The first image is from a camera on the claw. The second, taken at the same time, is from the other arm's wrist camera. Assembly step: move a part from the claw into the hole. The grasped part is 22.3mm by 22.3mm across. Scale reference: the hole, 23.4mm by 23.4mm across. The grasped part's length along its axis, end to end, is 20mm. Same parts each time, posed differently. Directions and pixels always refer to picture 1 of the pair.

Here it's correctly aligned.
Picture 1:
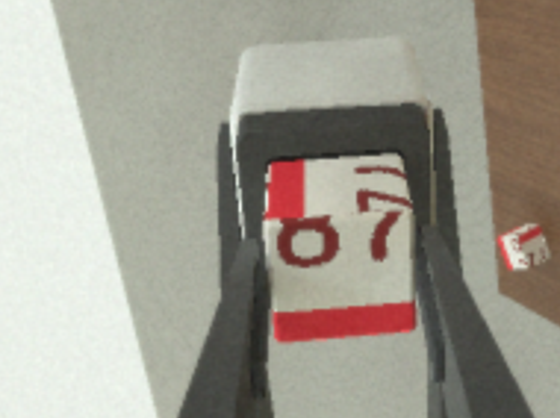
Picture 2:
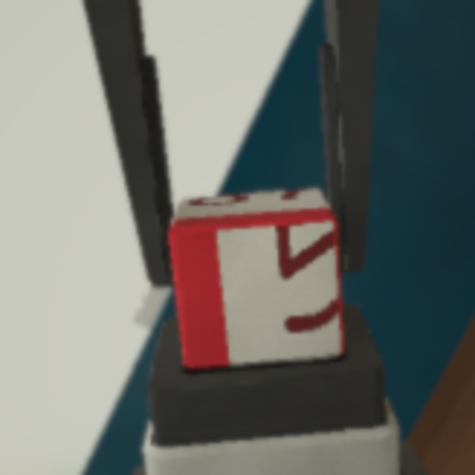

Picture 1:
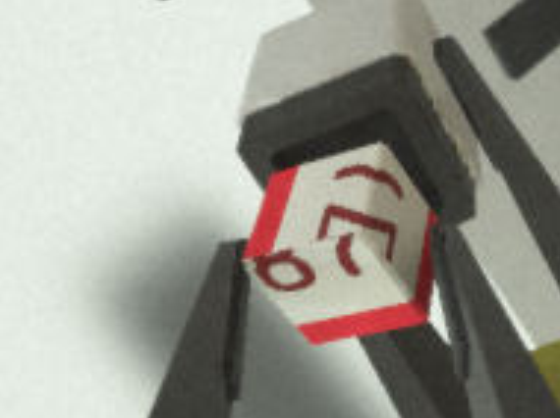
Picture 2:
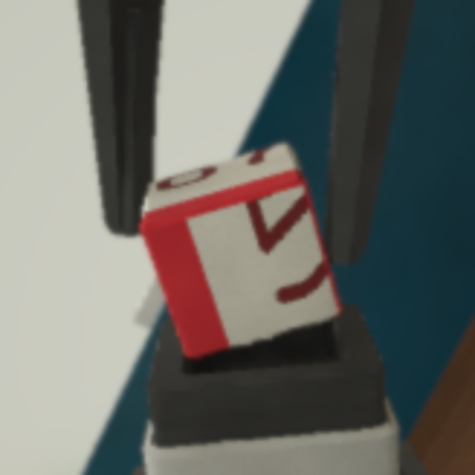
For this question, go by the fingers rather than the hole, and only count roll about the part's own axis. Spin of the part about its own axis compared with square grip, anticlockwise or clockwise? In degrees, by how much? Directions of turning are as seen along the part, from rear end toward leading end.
27.5 deg anticlockwise

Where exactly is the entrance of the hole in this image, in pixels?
(359, 182)

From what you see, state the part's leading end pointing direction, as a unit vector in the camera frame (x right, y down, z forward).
[0.13, -0.66, 0.74]

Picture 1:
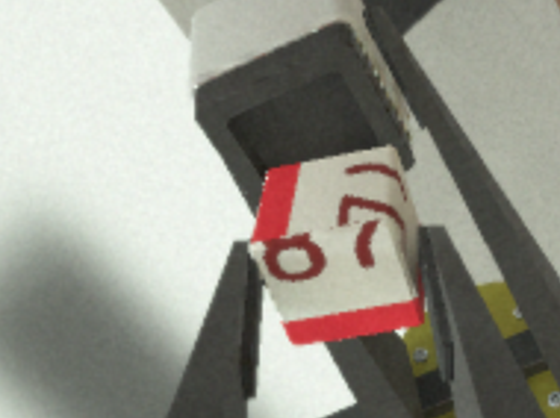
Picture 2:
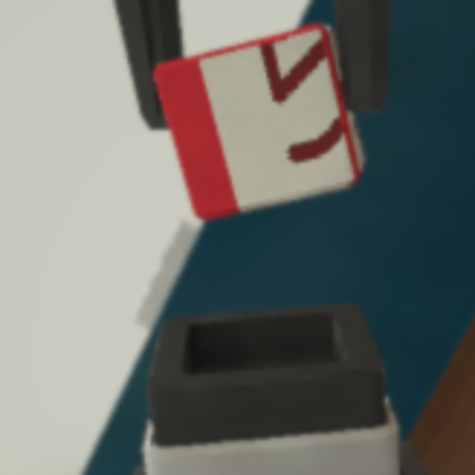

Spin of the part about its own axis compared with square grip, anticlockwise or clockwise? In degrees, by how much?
13.5 deg anticlockwise

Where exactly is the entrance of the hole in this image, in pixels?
(309, 141)

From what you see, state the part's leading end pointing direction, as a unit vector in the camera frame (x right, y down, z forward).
[0.01, -0.54, 0.84]

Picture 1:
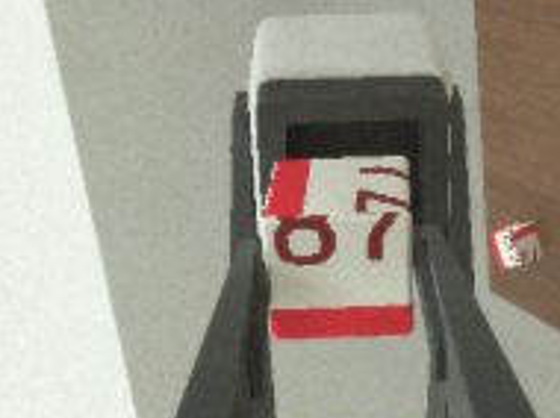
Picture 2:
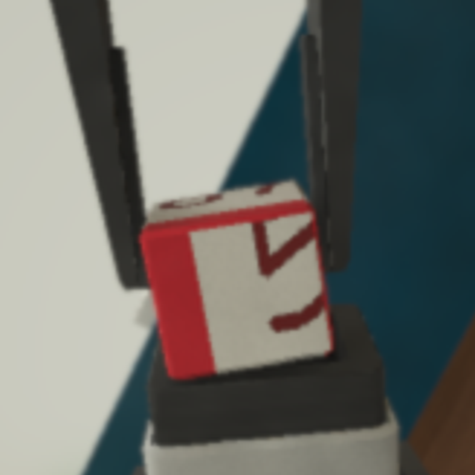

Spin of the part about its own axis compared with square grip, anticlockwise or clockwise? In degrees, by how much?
0.0 deg

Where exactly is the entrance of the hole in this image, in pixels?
(355, 183)

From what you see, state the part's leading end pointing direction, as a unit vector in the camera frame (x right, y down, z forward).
[-0.04, -0.40, 0.92]

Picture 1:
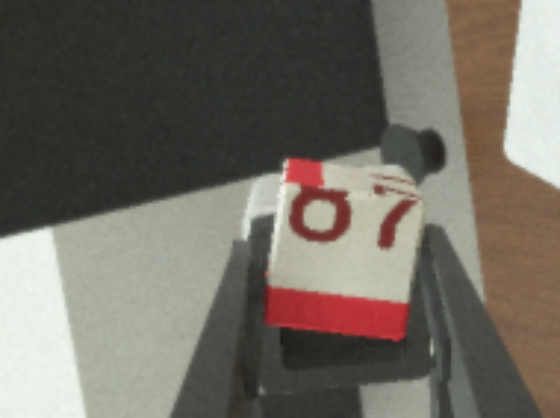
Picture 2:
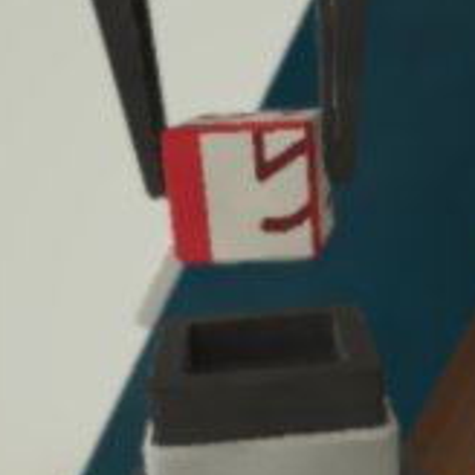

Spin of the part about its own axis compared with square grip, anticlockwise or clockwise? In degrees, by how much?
12.5 deg clockwise

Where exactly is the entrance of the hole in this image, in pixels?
(341, 305)

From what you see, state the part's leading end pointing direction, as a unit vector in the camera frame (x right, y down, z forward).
[-0.12, -0.15, 0.98]
